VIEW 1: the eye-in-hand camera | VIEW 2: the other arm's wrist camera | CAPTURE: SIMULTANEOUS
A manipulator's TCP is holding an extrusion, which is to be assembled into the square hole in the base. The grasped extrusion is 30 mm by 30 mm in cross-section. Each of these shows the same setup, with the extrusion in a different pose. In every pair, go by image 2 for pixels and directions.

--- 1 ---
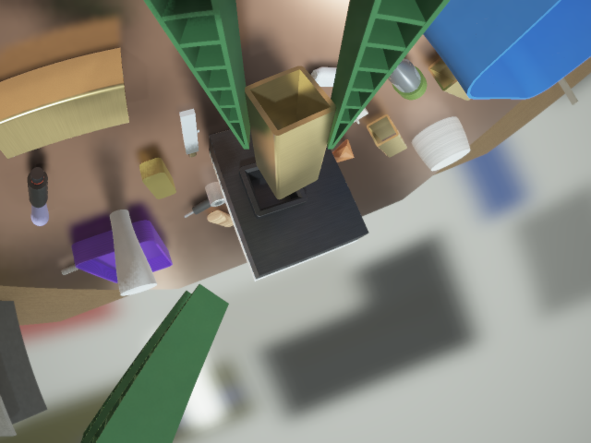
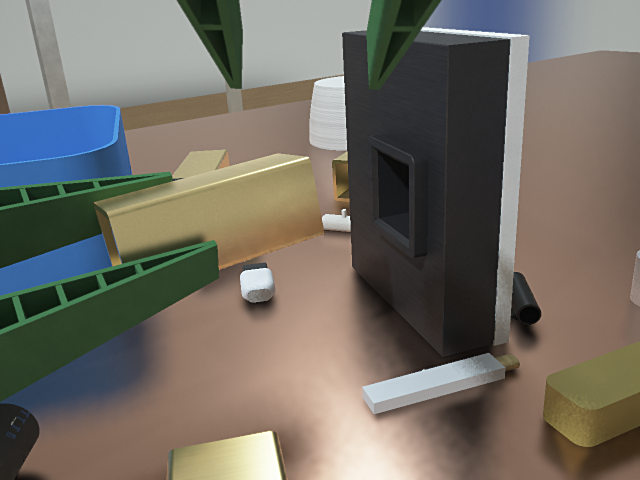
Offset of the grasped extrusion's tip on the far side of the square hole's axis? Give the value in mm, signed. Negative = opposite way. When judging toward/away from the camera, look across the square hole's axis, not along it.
-3.0
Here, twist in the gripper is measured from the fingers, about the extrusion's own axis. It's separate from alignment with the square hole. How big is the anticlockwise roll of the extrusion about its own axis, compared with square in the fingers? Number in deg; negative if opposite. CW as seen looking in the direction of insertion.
+30
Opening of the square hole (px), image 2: (389, 195)
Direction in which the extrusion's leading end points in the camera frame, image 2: [0.86, -0.30, 0.42]

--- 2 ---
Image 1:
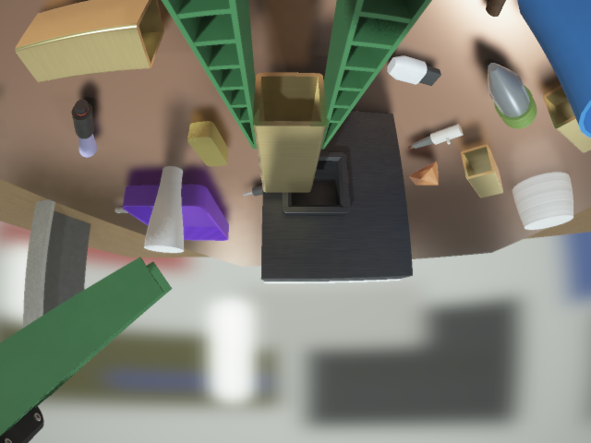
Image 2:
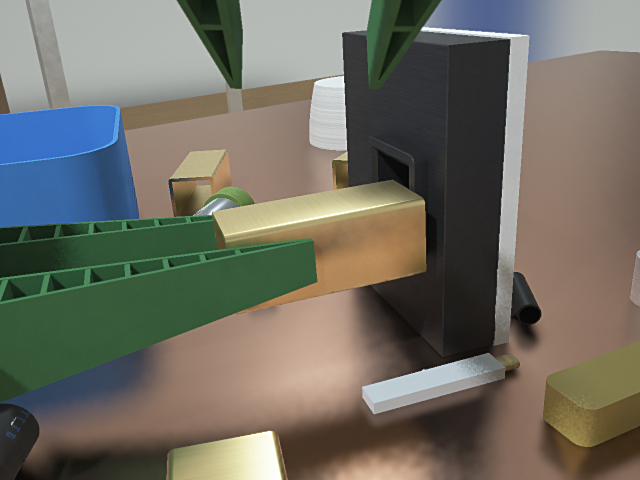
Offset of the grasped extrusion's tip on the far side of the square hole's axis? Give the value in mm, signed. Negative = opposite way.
-14.3
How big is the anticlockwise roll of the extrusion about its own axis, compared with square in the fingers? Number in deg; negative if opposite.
0
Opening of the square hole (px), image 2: (389, 195)
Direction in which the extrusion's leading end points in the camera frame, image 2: [0.95, -0.19, 0.26]
